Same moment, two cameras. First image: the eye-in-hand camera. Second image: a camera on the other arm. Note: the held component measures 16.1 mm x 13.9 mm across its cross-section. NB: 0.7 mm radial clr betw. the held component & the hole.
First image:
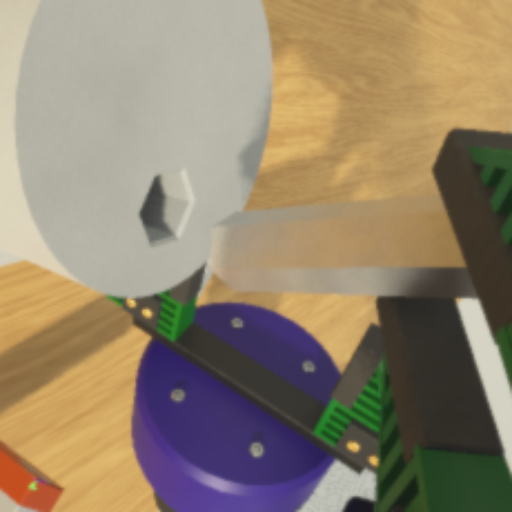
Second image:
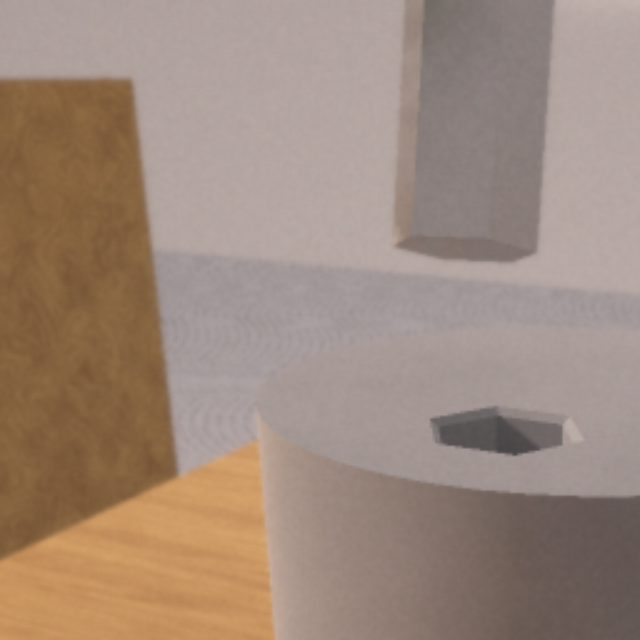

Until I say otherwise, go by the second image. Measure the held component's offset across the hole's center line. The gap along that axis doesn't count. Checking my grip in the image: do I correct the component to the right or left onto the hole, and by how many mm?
Right, 4.8 mm
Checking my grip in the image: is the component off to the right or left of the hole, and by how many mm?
Left, 4.8 mm
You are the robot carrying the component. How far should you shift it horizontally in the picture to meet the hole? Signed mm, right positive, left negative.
+4.8 mm
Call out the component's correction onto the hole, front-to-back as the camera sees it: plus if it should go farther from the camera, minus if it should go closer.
+2.1 mm
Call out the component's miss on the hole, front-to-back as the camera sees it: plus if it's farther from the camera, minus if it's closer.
-2.1 mm
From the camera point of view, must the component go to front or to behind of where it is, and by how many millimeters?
To behind, 2.1 mm
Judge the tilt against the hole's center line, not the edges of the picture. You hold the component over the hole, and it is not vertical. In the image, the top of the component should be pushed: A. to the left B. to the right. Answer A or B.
A
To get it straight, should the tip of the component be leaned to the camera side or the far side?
Lean it 18° to the far side.
